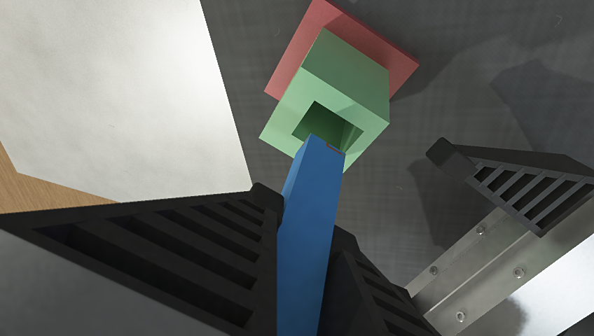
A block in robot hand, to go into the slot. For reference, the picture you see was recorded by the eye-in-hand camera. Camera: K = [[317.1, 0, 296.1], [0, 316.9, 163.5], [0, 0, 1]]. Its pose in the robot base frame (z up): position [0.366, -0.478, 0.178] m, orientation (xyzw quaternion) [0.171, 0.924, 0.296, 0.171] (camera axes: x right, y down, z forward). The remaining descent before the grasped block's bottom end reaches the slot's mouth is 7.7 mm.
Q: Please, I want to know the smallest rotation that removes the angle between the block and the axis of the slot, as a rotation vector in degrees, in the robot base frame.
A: [0, 0, 0]
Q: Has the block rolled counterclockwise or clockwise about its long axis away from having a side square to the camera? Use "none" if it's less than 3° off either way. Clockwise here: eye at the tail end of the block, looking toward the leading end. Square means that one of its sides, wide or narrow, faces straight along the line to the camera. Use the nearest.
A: clockwise
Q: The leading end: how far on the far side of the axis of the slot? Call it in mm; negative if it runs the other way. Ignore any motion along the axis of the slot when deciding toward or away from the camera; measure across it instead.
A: 4.2
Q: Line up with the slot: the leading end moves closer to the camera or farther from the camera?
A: closer
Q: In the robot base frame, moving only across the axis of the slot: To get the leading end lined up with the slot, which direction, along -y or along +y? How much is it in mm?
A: 3.3 mm -y
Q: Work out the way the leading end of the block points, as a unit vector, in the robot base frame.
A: [0.00, 0.00, -1.00]
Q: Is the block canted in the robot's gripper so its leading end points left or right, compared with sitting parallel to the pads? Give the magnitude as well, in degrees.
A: 0°
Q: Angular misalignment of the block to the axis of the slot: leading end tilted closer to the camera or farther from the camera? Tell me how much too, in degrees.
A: 0°
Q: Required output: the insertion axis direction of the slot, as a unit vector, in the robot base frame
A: [0.00, 0.00, -1.00]
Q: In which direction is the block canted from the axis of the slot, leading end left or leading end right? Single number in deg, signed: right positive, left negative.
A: 0
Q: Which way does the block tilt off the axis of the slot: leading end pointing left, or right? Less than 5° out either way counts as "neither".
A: neither
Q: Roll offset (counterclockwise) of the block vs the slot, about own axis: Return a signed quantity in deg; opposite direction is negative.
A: 0
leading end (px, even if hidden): (320, 152)
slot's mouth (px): (326, 133)
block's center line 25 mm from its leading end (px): (308, 198)
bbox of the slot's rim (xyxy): [291, 100, 364, 161]
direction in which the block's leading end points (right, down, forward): [0.21, -0.61, 0.76]
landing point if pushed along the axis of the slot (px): (323, 141)
